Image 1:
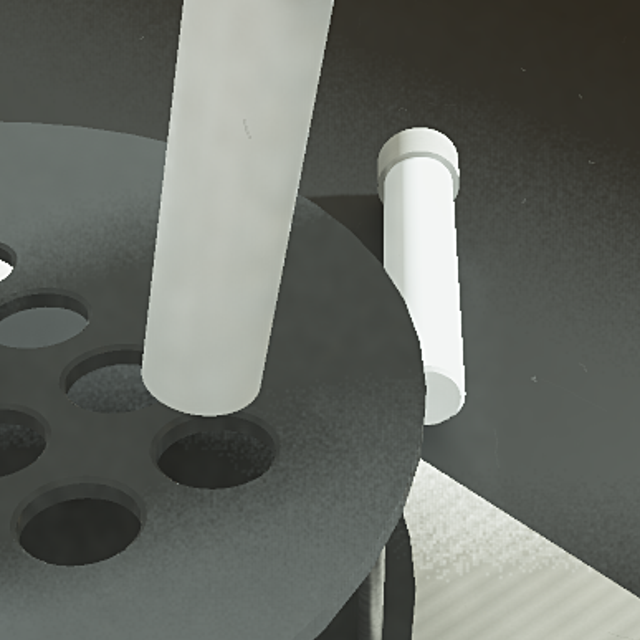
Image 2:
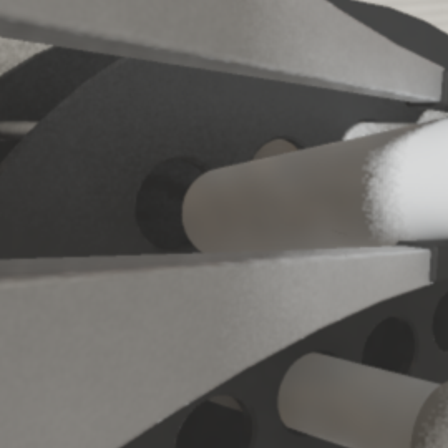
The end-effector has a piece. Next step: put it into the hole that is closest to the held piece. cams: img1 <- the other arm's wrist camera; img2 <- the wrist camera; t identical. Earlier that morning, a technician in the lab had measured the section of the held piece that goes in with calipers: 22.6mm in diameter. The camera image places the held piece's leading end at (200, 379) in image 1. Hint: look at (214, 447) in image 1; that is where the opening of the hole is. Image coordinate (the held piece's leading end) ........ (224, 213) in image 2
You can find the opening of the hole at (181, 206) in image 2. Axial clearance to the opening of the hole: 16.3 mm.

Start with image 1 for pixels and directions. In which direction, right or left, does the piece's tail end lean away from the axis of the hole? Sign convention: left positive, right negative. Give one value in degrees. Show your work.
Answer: Leading end at (200, 379)
50 mm back along its center line: (235, 149)
If it were straight, that would be at (184, 136)
The difference has a component of 49.6 px right
At about 6.04 px/mm, that's 49.6 / 6.04 = 8.2 mm
Its tail end leans asin(8.2 / 50) = 9° that way, so its leading end points left
Final answer: -9

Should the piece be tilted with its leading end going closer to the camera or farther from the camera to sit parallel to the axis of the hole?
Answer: closer
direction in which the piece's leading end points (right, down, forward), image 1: [-0.07, 0.74, 0.67]
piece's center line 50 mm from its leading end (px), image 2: (341, 196)
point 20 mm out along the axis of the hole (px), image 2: (227, 211)
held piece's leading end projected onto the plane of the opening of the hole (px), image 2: (187, 209)
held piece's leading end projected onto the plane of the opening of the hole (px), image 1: (204, 447)
